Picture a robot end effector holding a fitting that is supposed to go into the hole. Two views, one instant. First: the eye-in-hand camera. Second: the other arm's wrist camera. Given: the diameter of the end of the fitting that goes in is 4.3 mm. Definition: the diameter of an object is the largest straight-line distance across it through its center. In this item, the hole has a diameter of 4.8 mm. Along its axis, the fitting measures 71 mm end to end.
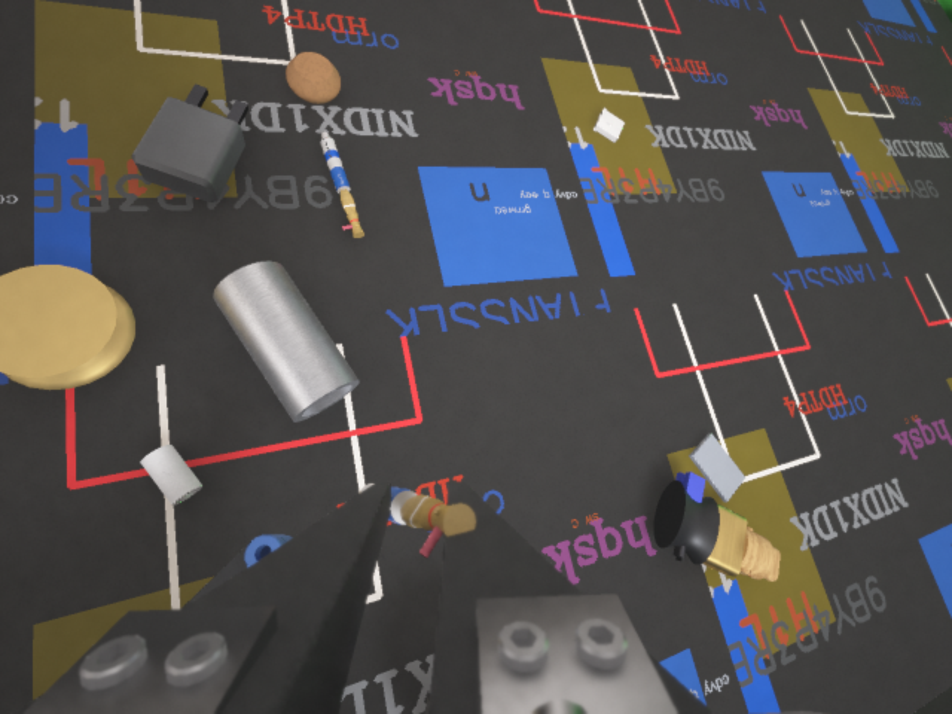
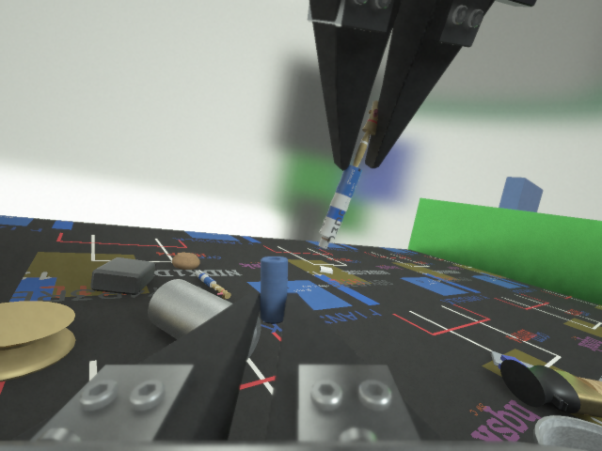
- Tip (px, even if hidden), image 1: (367, 496)
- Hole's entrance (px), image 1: (263, 553)
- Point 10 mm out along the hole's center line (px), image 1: (252, 554)
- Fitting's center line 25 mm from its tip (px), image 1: (389, 502)
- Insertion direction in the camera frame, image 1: [-0.15, 0.38, 0.91]
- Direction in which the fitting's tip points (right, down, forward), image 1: [-0.45, 0.21, 0.87]
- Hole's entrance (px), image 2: (274, 258)
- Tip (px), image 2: (322, 247)
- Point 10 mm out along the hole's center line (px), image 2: (274, 232)
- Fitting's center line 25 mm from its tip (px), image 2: (342, 198)
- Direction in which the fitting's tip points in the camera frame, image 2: [-0.36, 0.93, 0.08]
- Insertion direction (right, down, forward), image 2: [-0.02, 1.00, 0.08]
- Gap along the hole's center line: 1 mm
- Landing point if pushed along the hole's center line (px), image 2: (322, 248)
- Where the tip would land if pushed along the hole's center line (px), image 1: (367, 496)
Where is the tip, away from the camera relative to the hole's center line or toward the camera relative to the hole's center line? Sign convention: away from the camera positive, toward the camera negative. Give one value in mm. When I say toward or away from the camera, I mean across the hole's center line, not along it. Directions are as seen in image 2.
26
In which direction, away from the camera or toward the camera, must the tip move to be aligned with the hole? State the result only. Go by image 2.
Toward
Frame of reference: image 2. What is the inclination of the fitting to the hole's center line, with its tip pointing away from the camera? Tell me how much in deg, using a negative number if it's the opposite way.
1
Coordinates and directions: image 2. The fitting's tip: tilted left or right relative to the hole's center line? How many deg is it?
20 deg left
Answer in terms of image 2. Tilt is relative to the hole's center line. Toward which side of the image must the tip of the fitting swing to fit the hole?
Right
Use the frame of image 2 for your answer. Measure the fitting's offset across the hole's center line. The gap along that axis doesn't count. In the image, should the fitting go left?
Yes
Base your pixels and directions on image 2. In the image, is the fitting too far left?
No
